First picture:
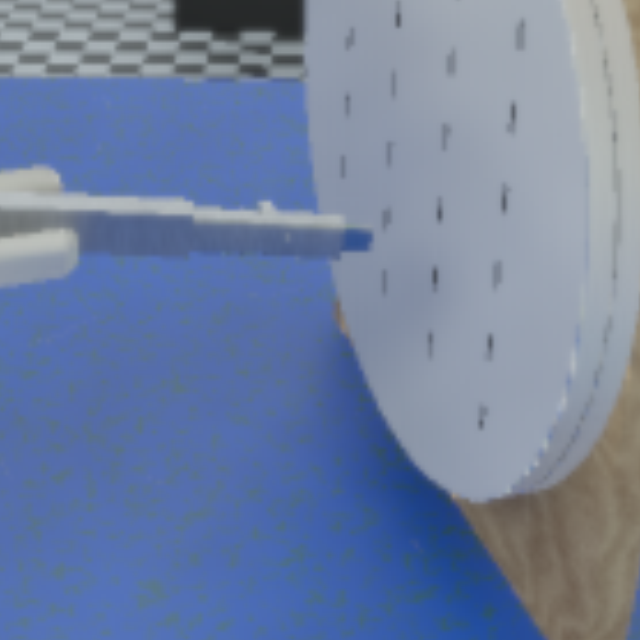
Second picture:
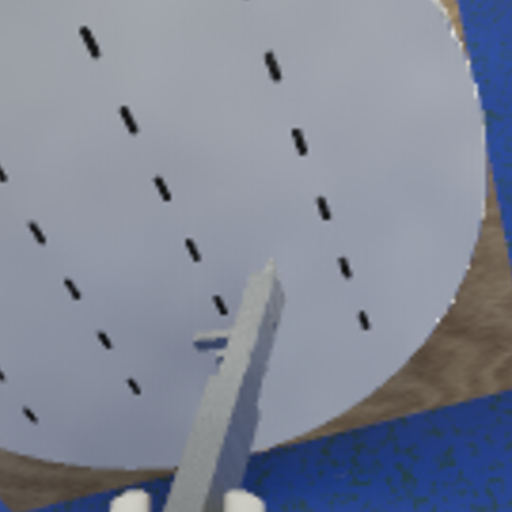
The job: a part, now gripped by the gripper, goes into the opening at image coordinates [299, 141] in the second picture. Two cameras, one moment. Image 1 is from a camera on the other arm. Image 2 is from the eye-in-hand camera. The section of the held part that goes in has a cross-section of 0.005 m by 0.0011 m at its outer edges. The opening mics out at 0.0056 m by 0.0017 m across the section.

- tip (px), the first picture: (371, 239)
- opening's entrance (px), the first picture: (504, 199)
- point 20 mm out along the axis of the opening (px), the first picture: (394, 211)
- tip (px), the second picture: (274, 268)
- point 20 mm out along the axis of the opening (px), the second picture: (308, 206)
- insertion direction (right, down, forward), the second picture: [0.02, -0.71, 0.70]
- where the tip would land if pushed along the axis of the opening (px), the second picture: (268, 202)
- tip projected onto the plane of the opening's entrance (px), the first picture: (478, 226)

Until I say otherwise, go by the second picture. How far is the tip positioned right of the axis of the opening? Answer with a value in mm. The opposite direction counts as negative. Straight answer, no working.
-6.7

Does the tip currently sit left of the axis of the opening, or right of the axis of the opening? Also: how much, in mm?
left, 6.7 mm

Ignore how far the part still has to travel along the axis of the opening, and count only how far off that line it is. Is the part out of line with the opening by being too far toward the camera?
No

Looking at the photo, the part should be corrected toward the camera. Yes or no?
Yes

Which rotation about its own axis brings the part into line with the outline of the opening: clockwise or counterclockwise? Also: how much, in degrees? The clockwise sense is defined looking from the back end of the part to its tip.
Hard to tell from this view: somewhere between 19° clockwise and 16° counterclockwise. A closer look or another angle would help.

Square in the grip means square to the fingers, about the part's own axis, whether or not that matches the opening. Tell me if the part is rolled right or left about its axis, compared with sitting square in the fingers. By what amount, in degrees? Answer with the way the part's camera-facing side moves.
Unclear from this view: somewhere between 39° left and 3° left. I'd look again from closer, or from another side.

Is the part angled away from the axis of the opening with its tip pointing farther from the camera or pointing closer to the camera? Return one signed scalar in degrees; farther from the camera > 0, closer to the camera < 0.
2

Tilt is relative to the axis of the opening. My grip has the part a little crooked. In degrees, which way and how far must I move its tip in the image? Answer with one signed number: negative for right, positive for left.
13°

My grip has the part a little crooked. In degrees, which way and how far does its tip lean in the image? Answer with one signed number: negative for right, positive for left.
-13°

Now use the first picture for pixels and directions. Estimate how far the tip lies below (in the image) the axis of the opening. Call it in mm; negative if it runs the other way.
4.3

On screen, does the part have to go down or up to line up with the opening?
Up
